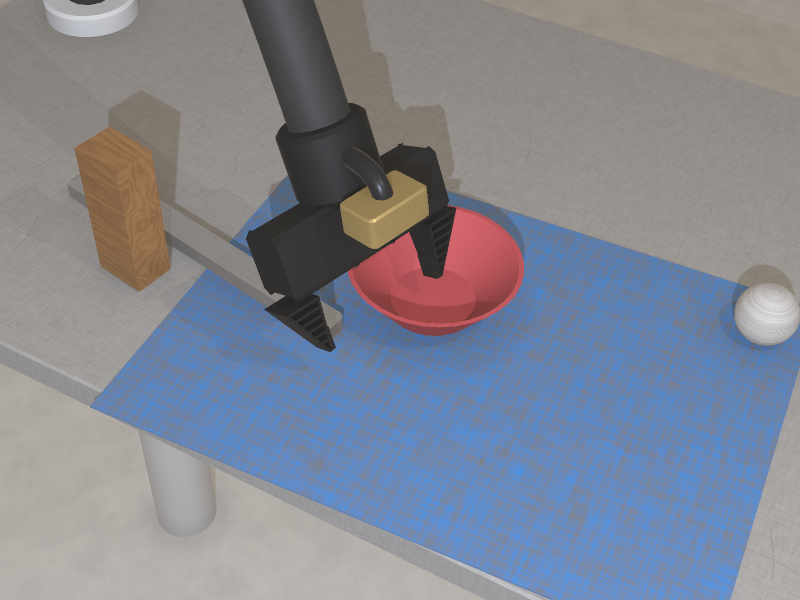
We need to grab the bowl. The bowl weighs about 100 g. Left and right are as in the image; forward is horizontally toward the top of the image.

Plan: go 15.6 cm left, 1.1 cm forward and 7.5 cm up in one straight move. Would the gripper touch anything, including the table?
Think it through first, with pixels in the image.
Path of the gripper's tip: (381, 310) to (150, 217)
Height above the table: 3.3 cm to 10.8 cm
Nothing is in the way.
Answer: No
